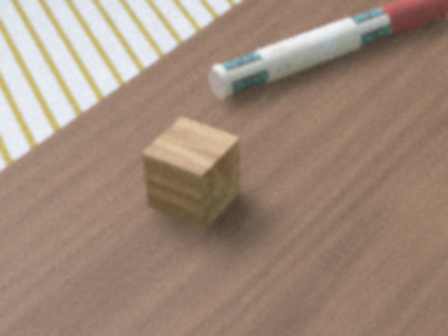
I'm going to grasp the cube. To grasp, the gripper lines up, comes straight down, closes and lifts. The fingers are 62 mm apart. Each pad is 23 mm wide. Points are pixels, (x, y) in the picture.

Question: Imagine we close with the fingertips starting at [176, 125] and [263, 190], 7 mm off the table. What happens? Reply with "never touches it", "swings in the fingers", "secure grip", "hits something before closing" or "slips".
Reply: slips
